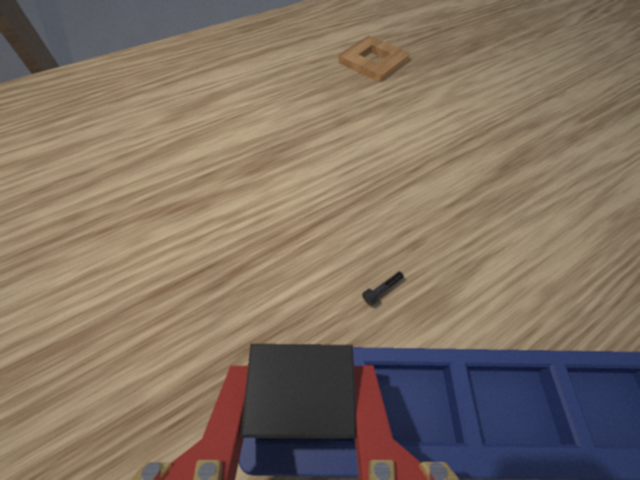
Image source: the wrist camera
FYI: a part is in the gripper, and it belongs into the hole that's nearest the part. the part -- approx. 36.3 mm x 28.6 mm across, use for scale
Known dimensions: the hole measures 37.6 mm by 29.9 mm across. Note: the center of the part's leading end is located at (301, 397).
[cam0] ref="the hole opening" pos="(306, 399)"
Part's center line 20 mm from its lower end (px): (300, 391)
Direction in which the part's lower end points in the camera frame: [-0.04, 0.51, 0.86]

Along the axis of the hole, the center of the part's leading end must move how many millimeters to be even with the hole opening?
Hard to tell when looking along the axis: probably 0 to 16 mm. A look from the side would settle it.
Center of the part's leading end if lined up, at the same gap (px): (306, 398)
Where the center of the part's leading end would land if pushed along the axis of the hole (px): (301, 399)

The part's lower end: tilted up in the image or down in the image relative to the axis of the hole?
Up

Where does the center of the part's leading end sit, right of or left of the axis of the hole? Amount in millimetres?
Left, 2.1 mm

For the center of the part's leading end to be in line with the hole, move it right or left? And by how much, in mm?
Right, 2.1 mm

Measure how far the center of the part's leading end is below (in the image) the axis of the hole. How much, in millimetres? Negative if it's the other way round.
-0.1

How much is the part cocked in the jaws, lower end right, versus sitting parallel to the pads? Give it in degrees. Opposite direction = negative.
-2

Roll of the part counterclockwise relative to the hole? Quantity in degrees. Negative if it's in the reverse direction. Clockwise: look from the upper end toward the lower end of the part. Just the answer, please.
1
